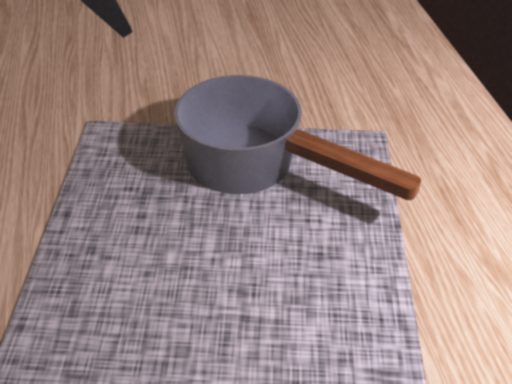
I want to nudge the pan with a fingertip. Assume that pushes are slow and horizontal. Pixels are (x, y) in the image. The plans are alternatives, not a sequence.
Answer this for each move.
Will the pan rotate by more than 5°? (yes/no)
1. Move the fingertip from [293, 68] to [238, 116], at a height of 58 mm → yes
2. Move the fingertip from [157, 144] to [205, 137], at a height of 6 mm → yes
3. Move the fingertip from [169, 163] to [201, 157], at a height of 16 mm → no
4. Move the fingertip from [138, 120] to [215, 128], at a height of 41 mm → no
